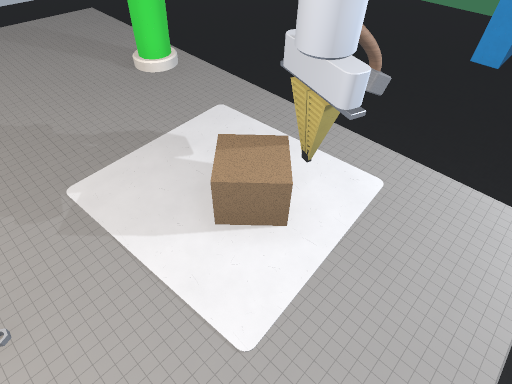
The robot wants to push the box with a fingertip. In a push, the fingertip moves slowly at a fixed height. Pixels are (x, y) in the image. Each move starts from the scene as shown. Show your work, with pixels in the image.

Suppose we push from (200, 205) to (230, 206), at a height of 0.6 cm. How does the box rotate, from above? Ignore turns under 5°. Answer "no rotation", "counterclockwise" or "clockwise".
Center of mass: (252, 179)
Looking along the push, its line passes 1.9 cm right of the center of mass.
Pushing on the right turns it counterclockwise.
Answer: counterclockwise

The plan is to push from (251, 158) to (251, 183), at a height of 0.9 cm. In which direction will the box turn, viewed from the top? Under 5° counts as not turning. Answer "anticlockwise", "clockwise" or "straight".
Center of mass: (252, 179)
The line of the push goes through the center of mass.
That leaves almost no lever to turn it.
Answer: straight
